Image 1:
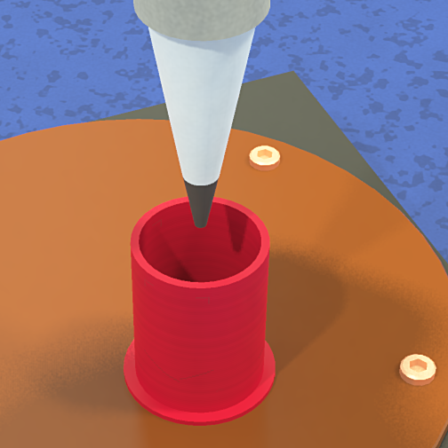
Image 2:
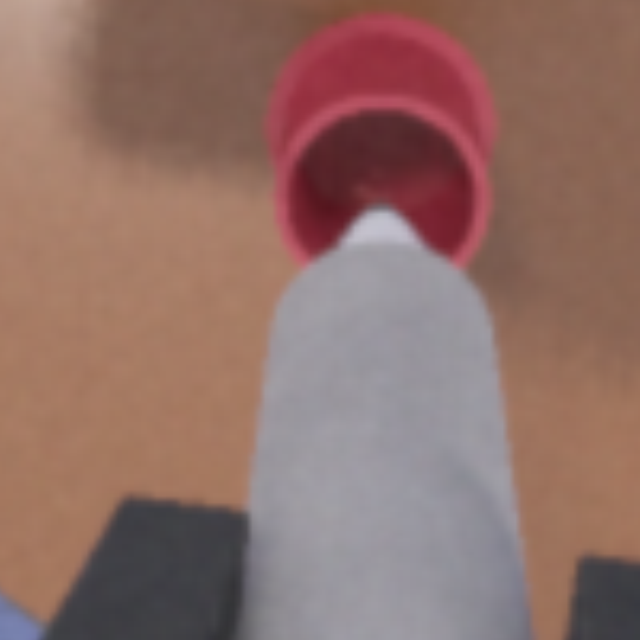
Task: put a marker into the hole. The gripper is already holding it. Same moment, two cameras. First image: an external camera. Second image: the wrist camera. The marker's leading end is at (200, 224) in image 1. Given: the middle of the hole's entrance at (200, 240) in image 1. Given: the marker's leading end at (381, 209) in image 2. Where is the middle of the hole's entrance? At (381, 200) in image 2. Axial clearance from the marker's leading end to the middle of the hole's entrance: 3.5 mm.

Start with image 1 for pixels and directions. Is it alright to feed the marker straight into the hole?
Yes. It's lined up and straight, so guide it straight in.
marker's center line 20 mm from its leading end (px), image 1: (201, 120)
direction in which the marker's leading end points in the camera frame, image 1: [0.01, 0.70, 0.71]
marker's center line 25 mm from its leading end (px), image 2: (381, 289)
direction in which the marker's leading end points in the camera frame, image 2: [-0.01, -0.38, 0.92]
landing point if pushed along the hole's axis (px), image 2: (381, 200)
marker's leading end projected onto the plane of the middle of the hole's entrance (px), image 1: (200, 240)
